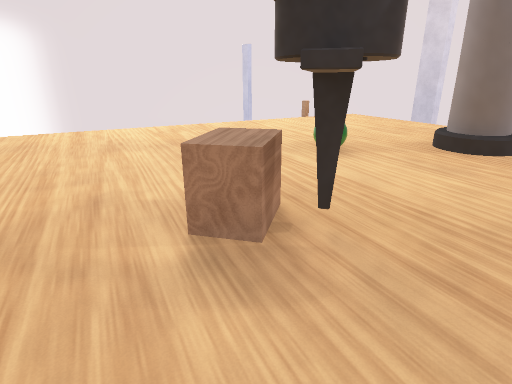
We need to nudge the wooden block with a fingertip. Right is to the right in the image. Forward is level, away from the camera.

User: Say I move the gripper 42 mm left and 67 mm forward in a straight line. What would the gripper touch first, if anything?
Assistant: The wooden block
